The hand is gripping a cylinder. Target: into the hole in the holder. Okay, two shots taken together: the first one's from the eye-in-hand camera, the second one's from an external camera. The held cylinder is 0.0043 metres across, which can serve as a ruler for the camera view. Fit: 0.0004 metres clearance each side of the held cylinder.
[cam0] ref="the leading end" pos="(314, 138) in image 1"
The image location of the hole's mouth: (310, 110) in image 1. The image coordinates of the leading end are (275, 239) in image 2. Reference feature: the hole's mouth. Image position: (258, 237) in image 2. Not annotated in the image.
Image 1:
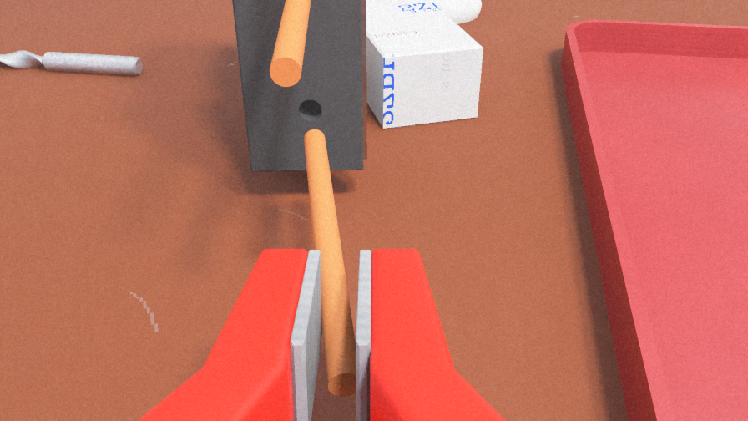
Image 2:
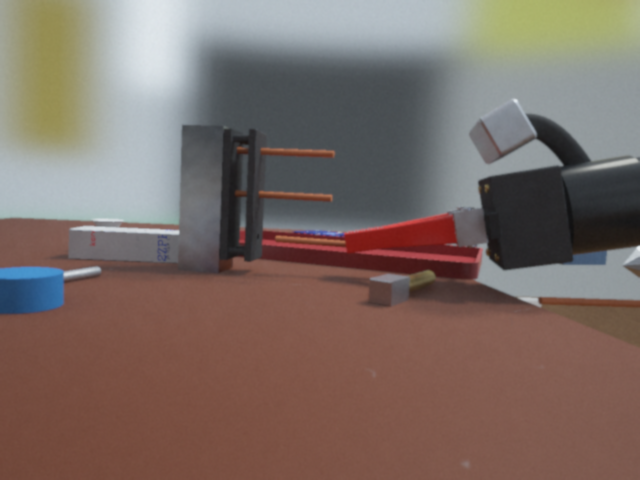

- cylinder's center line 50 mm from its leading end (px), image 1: (334, 304)
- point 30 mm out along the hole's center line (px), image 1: (303, 182)
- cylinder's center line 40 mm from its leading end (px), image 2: (334, 243)
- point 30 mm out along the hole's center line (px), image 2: (301, 240)
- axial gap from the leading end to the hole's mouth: 12 mm
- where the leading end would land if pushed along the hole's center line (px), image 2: (258, 237)
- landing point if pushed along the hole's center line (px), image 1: (316, 112)
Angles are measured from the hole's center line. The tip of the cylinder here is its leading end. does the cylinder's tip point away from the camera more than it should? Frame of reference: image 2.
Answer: no
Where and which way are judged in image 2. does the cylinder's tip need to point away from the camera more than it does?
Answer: yes
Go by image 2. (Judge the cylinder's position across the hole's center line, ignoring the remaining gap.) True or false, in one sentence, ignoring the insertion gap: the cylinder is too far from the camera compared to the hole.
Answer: True, it is too far from the camera.
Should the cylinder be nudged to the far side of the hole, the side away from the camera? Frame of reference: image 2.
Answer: No
